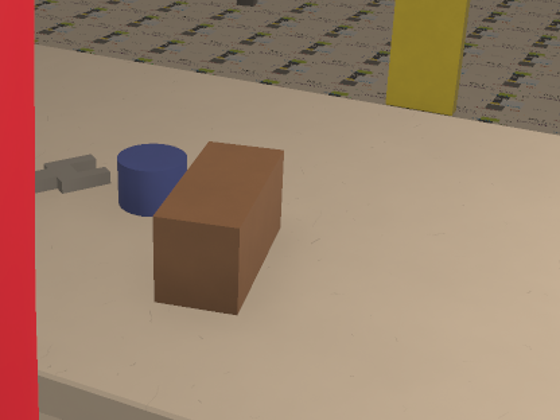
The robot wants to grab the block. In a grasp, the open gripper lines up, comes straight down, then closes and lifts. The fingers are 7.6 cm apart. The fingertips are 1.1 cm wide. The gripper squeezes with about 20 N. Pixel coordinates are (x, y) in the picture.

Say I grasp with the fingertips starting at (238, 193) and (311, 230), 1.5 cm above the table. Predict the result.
It slips out as the fingers close.
